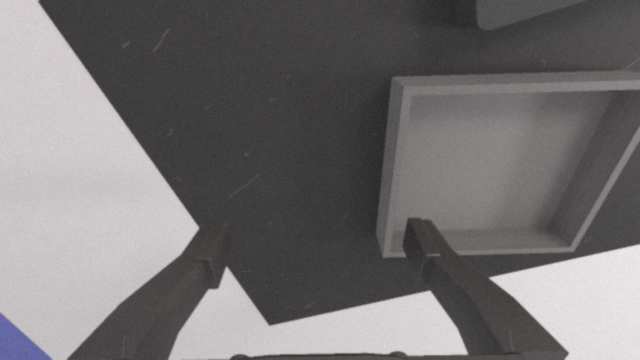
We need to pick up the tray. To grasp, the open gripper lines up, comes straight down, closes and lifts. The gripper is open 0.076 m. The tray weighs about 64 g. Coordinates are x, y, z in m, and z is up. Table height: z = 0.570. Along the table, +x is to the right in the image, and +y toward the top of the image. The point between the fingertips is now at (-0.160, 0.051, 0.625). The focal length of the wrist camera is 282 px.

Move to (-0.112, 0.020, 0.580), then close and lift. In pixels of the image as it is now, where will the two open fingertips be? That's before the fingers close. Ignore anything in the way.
(333, 224) and (453, 223)

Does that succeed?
Yes.
